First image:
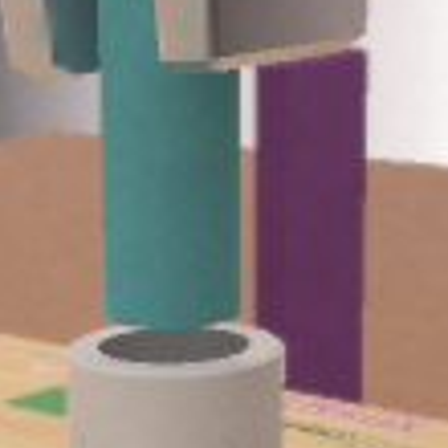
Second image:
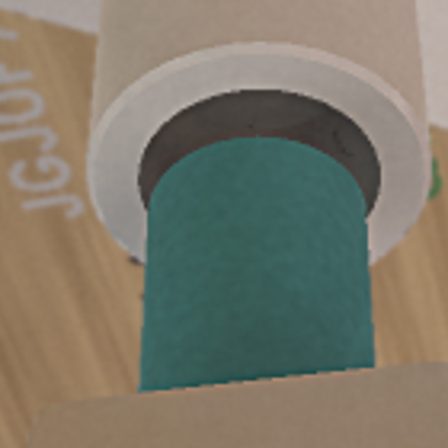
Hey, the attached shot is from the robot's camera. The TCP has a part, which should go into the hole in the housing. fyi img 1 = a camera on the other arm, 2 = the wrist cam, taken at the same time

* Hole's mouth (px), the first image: (173, 344)
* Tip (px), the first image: (172, 313)
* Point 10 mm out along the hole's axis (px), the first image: (172, 221)
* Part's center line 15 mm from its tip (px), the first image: (169, 124)
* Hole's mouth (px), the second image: (259, 180)
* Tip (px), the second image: (257, 218)
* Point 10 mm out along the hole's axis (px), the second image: (260, 332)
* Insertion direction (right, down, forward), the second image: [-0.03, -0.60, 0.80]
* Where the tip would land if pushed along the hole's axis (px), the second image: (257, 181)
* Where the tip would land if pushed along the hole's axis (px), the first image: (172, 345)
